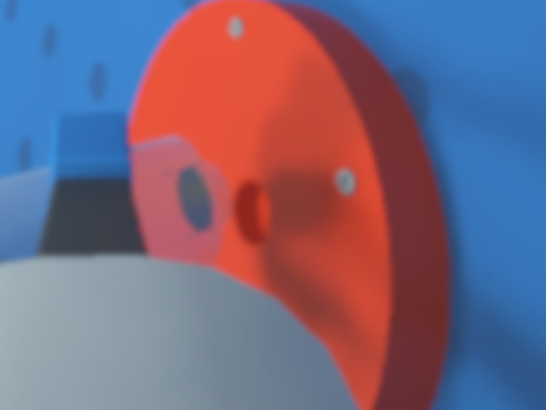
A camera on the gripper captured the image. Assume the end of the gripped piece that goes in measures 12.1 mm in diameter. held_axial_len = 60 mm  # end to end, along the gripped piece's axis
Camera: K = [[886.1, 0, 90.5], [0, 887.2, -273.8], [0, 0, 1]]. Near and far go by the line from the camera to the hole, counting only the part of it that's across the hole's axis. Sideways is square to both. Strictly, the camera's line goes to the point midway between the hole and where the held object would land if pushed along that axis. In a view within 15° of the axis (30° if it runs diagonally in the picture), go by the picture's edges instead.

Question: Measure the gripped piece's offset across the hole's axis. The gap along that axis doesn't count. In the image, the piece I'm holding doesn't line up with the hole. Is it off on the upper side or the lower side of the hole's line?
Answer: upper
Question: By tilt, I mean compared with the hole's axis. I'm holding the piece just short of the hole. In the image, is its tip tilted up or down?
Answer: Up
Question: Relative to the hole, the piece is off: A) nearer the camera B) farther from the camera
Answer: A
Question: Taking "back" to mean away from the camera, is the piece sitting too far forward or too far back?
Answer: too far forward
